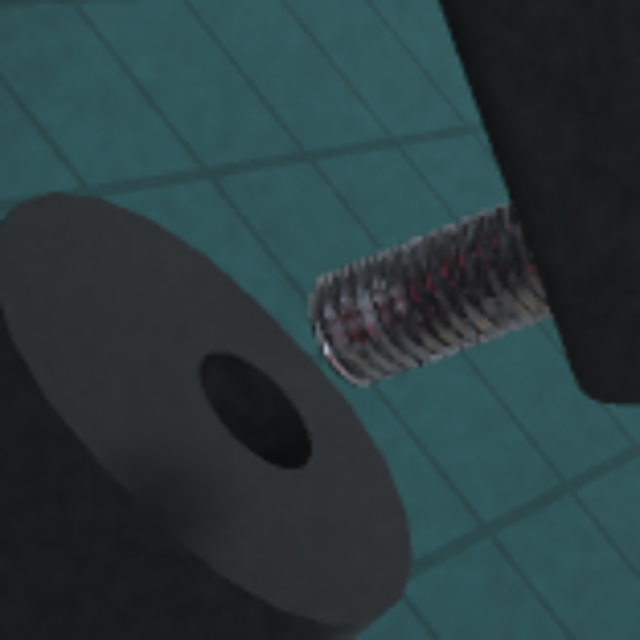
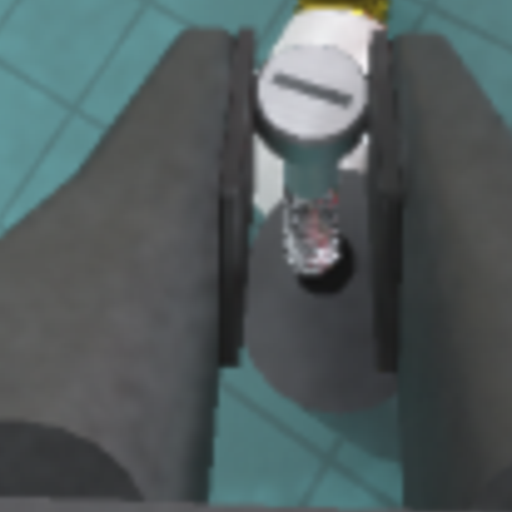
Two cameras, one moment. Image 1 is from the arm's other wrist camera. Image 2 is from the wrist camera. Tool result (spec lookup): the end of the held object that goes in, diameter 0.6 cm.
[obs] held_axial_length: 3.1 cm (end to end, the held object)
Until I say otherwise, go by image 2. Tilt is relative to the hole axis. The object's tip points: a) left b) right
a
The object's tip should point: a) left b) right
b
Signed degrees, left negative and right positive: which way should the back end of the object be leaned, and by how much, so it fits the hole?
-13°
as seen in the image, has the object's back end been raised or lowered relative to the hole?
it's been raised.
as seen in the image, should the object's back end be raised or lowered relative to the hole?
it should be lowered.
